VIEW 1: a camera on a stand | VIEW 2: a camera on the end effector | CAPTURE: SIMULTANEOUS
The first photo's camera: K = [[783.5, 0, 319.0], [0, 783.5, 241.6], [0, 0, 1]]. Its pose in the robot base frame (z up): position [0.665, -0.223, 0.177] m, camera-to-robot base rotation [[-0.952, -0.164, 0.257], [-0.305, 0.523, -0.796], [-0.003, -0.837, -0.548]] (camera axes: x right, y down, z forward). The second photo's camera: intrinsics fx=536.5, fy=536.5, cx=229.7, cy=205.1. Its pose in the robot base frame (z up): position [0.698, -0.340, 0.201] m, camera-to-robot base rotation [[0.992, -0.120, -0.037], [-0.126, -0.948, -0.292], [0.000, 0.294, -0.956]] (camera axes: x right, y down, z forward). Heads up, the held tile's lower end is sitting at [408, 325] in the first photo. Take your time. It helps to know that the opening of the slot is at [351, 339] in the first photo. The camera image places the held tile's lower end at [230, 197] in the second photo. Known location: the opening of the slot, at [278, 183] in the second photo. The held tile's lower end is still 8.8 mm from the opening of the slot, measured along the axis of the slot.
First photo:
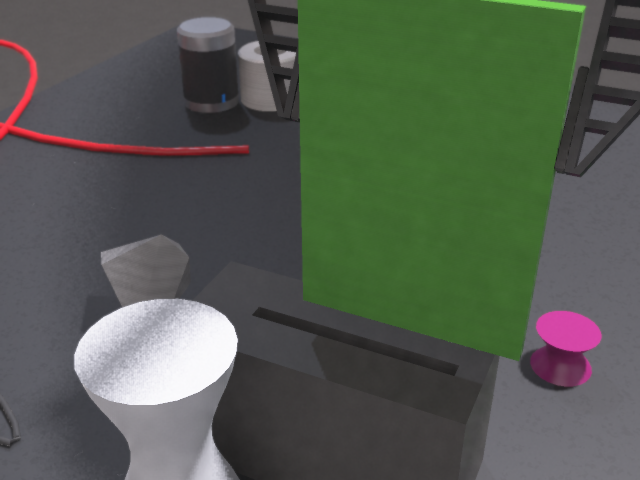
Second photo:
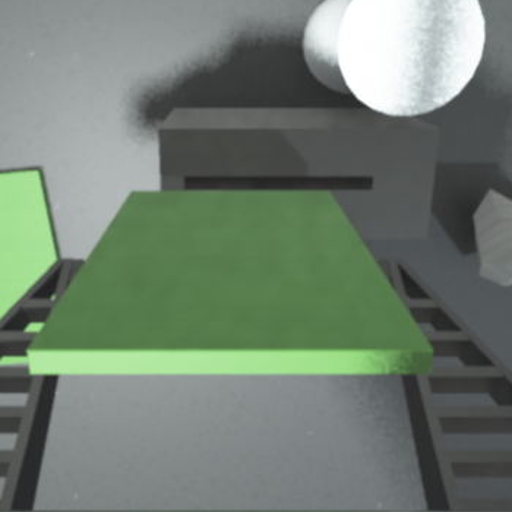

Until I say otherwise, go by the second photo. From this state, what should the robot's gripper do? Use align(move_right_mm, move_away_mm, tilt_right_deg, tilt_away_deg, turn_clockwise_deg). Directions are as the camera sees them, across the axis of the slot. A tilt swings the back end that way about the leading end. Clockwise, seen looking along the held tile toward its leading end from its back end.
align(15.6, 0.5, 0, 0, 0)
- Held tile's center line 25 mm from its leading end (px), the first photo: [413, 247]
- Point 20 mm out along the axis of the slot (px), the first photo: [352, 281]
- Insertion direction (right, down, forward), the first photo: [0.00, 0.84, 0.55]
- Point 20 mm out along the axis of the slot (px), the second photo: [284, 201]
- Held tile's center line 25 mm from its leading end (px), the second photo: [230, 223]
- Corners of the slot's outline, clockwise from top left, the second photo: [183, 176], [373, 176], [372, 190], [183, 190]
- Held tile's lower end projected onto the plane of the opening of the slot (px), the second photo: [230, 189]
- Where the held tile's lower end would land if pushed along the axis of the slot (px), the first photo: [406, 350]
